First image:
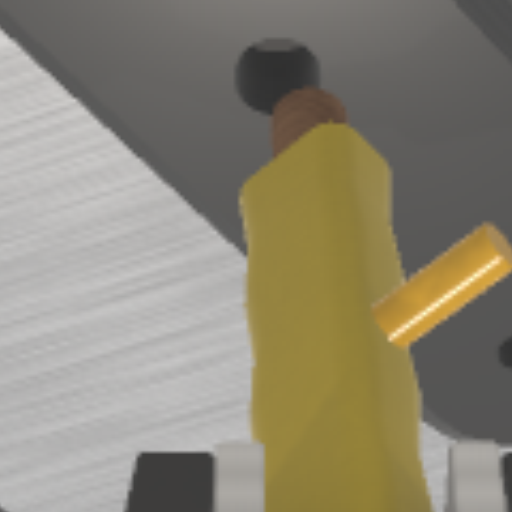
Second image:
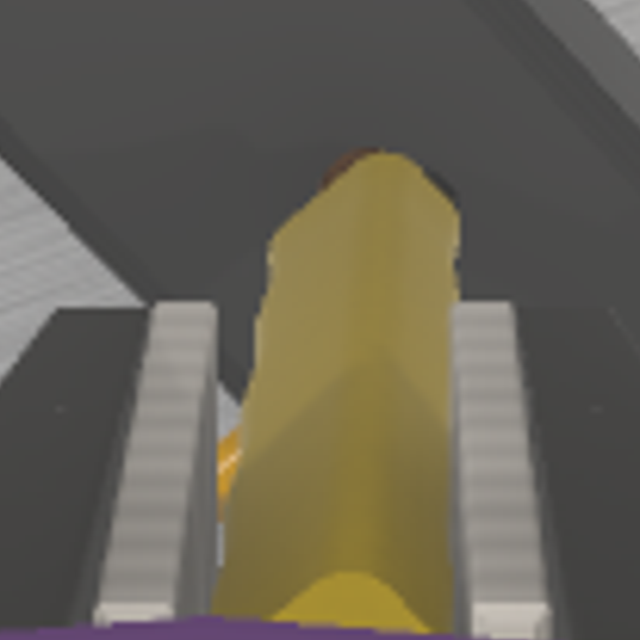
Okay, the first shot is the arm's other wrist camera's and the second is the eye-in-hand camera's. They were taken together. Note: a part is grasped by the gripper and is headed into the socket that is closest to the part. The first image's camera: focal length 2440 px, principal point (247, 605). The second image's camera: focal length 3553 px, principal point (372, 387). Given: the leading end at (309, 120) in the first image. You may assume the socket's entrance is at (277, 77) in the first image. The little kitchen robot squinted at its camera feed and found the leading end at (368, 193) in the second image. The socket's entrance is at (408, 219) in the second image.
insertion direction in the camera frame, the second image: [0.00, -0.33, 0.95]
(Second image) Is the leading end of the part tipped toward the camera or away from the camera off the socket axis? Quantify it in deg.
1 degree toward
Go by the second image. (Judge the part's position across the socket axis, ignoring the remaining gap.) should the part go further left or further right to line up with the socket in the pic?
further right
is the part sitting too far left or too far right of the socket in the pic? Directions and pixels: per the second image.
too far left
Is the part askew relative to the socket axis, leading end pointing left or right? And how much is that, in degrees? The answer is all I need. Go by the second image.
1 degree right
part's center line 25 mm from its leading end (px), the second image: (352, 366)
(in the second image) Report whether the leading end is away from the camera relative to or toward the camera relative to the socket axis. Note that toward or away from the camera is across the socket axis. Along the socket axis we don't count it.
toward
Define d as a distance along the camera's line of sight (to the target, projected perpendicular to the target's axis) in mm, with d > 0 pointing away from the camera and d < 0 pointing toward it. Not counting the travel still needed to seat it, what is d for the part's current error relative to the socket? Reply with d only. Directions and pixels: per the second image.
-1.9
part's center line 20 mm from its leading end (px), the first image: (325, 306)
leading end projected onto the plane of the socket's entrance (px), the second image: (368, 182)
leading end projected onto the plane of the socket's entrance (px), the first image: (308, 103)
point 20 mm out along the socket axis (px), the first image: (281, 263)
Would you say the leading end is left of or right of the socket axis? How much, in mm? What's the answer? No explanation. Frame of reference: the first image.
1.8 mm right
